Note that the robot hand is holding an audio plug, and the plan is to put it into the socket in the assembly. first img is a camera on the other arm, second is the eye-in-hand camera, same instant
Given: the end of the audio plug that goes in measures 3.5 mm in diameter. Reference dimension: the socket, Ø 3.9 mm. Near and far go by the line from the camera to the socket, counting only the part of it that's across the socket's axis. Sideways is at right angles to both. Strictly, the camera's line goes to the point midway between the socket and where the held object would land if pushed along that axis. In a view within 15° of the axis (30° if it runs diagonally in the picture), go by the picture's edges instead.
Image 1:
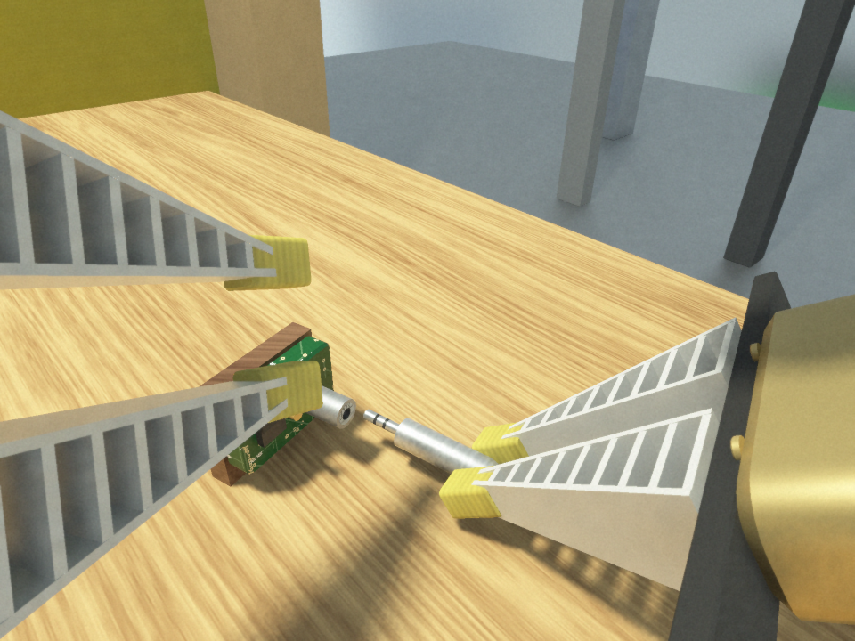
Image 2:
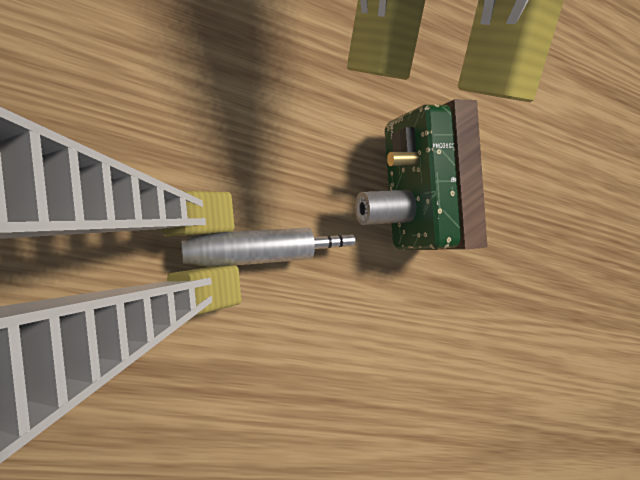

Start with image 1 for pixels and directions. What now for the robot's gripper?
Swing the audio plug's back end 2 degrees up in the image, pivoting on its tip. Move the audio plug 2.4 mm down in the image and 10.9 mm toward the camera. Then slide it straight in.
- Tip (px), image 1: (365,413)
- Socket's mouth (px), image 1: (346,413)
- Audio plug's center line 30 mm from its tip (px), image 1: (447,454)
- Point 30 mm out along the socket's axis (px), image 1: (432,452)
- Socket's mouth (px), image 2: (362,208)
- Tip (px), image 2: (354,240)
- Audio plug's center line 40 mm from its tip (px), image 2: (218,249)
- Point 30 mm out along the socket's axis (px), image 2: (260,214)
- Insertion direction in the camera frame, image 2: [0.92, -0.08, 0.38]
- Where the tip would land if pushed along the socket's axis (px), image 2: (354,240)
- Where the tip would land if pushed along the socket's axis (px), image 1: (365,413)

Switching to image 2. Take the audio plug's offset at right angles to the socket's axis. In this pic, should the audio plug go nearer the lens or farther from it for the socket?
Nearer

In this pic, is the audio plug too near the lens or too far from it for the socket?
Too far

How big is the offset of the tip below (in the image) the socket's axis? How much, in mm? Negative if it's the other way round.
+9.1

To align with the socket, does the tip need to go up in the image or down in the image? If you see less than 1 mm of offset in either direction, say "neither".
Up
